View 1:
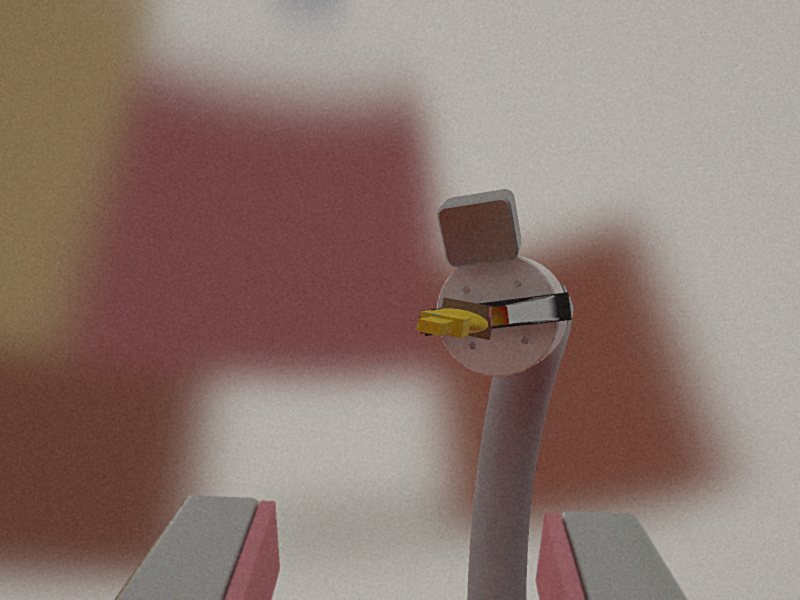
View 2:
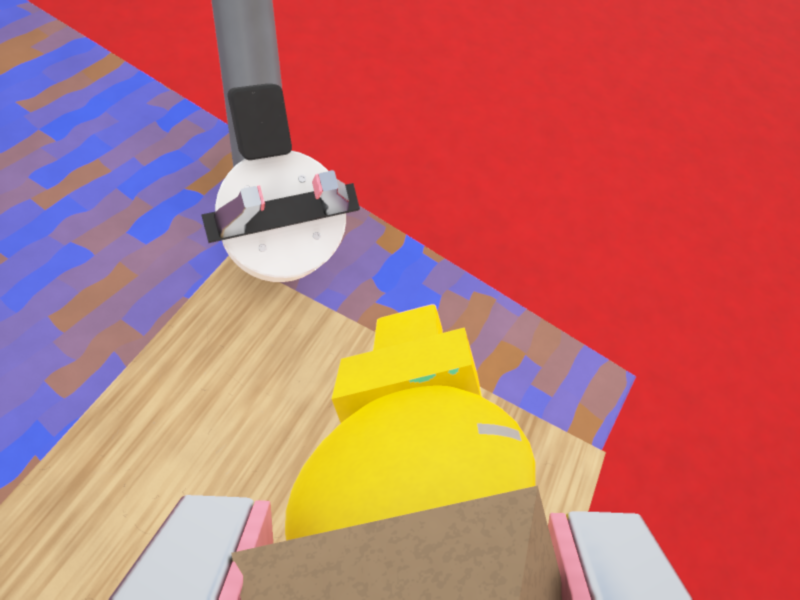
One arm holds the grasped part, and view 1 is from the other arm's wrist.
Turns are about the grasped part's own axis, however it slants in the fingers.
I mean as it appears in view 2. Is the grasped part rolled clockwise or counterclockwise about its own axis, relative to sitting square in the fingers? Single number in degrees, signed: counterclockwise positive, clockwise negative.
17.3
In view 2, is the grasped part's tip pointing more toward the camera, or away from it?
Away
